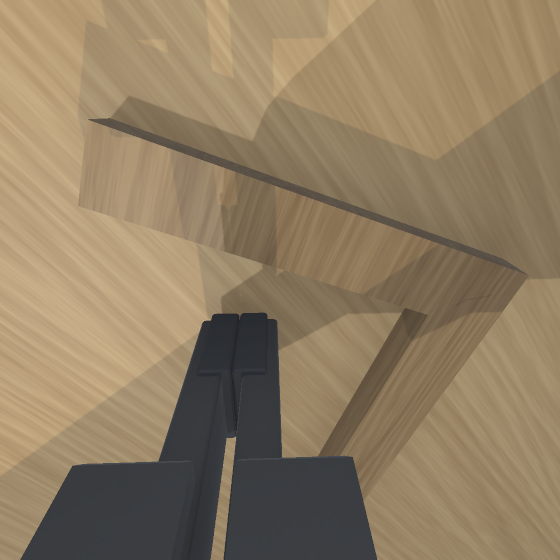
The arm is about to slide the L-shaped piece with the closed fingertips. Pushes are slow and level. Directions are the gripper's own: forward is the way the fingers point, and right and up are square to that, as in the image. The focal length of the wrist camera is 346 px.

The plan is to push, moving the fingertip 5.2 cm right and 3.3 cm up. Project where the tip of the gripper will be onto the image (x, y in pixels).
[434, 236]

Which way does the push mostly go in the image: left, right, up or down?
right

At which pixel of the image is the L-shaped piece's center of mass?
[339, 375]

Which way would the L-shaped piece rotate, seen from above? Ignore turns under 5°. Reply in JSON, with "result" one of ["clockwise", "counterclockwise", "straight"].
{"result": "clockwise"}
